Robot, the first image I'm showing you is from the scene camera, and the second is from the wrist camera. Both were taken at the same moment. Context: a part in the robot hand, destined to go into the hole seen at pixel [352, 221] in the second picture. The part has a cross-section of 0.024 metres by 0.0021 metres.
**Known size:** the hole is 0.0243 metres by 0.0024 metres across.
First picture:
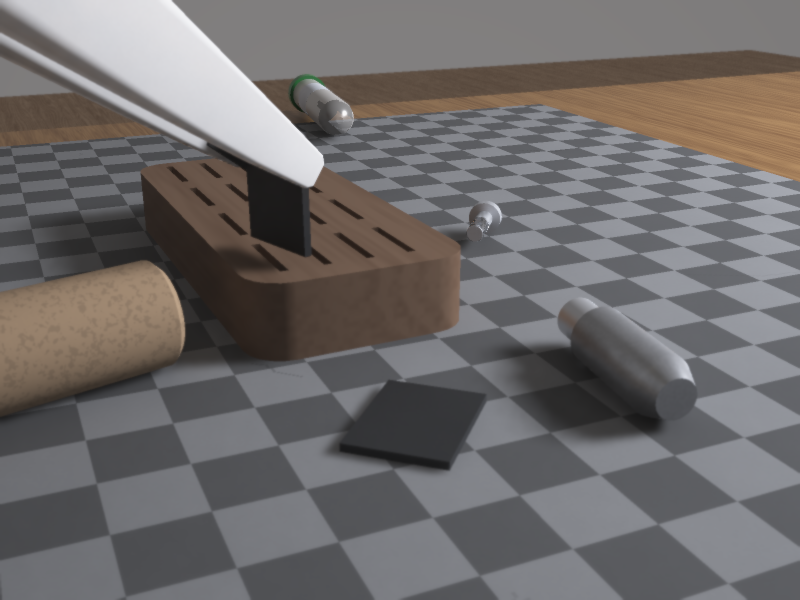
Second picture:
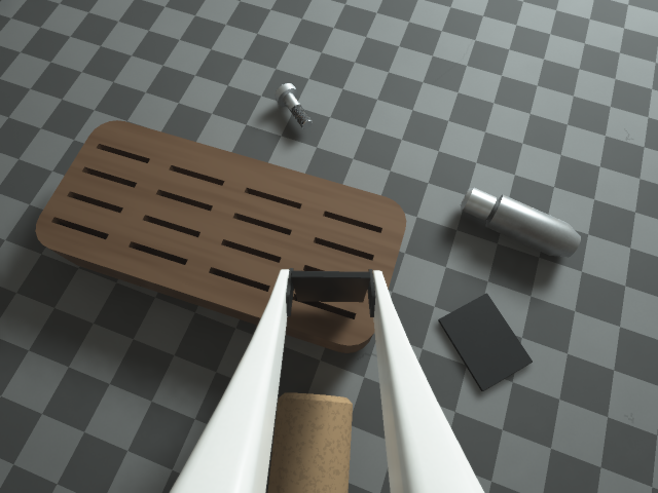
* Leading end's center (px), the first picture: (280, 246)
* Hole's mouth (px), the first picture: (392, 238)
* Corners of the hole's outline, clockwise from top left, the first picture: (370, 228), (378, 227), (415, 250), (407, 251)
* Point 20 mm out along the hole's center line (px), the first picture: (392, 169)
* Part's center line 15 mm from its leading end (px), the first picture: (277, 191)
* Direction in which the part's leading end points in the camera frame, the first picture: [0.01, 0.93, 0.36]
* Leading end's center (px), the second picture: (330, 299)
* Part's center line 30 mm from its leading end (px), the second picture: (330, 276)
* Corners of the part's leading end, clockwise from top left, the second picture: (297, 295), (363, 296), (363, 302), (297, 301)
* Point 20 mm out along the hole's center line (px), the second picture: (355, 199)
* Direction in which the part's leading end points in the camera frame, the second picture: [-0.01, 0.35, 0.94]
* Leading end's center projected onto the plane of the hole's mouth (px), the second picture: (330, 301)
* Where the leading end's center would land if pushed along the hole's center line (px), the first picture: (280, 257)
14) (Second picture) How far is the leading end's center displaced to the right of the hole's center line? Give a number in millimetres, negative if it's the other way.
-6.0
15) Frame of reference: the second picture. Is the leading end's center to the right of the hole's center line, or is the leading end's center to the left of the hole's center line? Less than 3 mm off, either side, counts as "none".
Left
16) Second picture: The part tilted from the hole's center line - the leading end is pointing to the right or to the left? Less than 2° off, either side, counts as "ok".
ok
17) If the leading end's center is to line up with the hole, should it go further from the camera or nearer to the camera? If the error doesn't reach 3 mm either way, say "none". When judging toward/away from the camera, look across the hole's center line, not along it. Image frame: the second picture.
Further
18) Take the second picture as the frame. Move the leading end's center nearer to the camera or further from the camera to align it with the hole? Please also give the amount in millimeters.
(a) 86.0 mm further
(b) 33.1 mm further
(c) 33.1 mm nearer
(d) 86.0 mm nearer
b
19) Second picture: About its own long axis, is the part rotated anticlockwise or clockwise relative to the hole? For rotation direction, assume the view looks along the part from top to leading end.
Anticlockwise
